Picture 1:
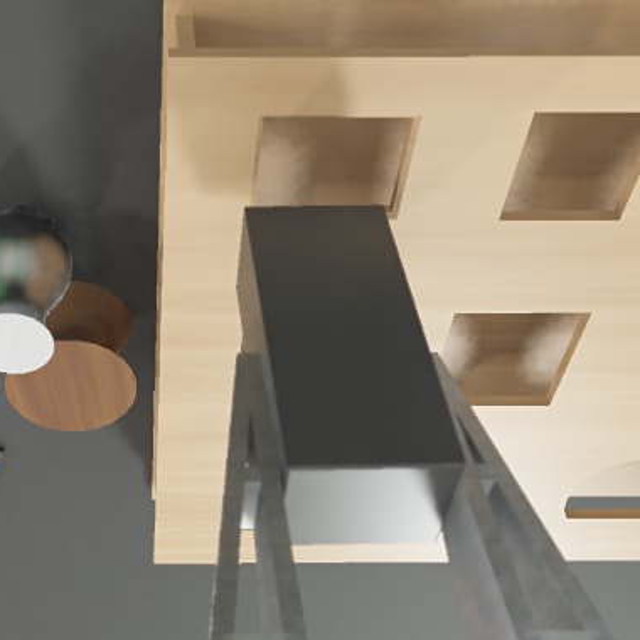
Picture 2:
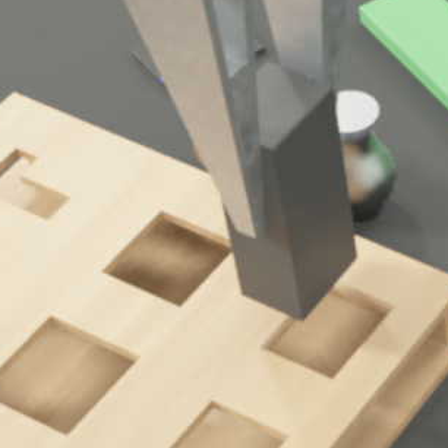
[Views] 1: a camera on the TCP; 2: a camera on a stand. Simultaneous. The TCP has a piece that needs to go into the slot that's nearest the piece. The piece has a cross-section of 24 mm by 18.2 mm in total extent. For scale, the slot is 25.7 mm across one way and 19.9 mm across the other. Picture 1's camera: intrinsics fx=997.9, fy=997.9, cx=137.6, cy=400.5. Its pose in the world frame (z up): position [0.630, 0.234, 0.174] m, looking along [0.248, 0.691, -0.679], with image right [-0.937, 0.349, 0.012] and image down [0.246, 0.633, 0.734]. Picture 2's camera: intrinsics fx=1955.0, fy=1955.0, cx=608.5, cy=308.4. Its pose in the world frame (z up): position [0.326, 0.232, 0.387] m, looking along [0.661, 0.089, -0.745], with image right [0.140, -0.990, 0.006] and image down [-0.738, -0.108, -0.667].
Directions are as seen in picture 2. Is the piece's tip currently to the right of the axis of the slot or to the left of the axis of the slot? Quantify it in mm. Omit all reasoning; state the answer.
5 mm left
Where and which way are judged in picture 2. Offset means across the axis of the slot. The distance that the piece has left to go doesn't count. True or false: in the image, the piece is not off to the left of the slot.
False
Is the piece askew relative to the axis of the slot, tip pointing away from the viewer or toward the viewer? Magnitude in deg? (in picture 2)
0.6° away
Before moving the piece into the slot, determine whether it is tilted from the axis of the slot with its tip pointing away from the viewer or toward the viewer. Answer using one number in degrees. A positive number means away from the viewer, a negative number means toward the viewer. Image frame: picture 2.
0.6
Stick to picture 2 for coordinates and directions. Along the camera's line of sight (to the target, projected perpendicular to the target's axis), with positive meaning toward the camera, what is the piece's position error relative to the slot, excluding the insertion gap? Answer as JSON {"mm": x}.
{"mm": -10}
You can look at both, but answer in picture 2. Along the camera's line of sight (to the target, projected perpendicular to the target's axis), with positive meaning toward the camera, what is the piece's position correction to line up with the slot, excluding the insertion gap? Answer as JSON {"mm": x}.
{"mm": 10}
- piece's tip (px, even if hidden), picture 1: [306, 246]
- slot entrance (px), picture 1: [331, 169]
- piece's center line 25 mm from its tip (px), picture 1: [328, 343]
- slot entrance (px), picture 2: [328, 327]
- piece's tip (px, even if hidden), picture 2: [300, 277]
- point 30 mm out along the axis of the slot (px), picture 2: [315, 242]
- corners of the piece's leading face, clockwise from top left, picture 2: [298, 235], [355, 259], [302, 321], [244, 295]
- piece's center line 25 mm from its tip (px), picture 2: [287, 206]
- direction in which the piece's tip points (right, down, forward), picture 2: [0.00, 0.66, 0.75]
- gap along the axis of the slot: 9 mm
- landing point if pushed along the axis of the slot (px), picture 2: [304, 301]
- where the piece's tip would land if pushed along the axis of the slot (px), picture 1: [300, 216]
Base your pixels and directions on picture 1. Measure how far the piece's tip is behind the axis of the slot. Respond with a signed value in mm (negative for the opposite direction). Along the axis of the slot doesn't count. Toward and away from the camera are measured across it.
8
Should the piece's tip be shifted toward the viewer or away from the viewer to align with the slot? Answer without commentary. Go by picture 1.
toward
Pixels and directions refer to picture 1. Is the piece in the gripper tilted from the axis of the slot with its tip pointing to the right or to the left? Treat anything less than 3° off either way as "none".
none
